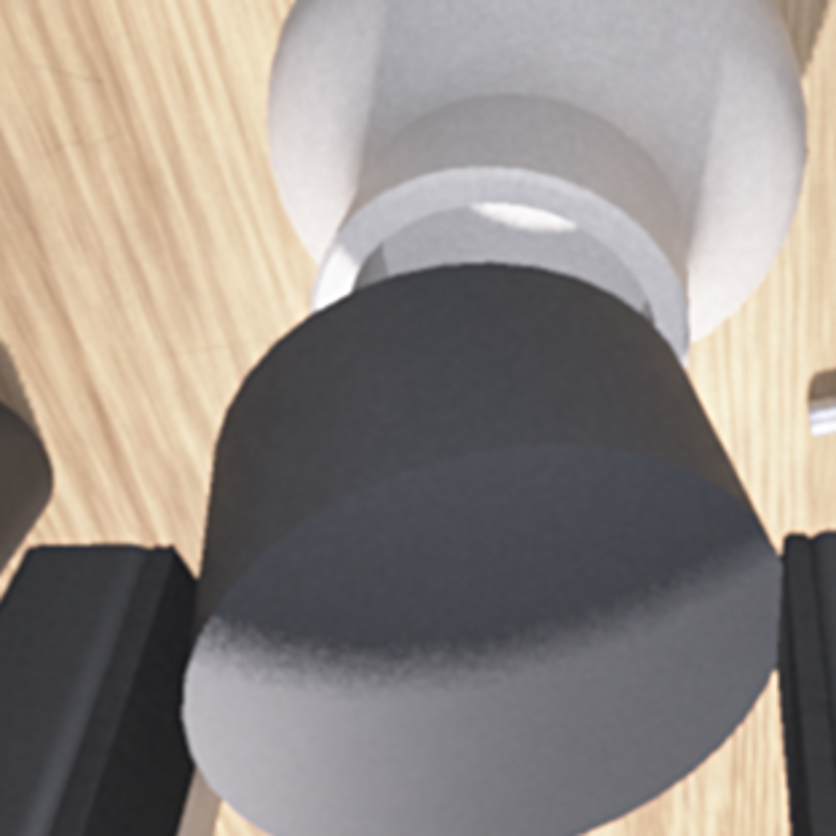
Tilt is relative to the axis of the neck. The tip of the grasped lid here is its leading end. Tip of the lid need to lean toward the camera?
Yes
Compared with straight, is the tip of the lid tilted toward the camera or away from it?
The tip is tilted 4.6° away from the camera.
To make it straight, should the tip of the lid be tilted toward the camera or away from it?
The tip should be tilted 4.6° toward the camera.
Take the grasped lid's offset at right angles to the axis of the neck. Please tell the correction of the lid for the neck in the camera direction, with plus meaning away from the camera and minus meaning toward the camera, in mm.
-2.5 mm
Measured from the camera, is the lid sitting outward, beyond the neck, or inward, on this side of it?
Outward
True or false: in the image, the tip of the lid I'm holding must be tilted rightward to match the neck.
True
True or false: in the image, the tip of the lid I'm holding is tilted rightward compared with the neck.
False
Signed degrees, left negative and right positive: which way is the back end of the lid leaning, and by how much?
+14.3°
